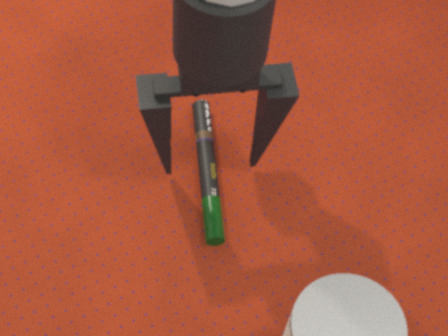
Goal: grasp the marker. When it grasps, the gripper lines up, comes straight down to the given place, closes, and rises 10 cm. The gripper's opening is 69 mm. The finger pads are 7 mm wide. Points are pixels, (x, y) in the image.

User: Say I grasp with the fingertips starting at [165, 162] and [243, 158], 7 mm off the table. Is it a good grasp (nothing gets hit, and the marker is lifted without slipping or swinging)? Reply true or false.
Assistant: true
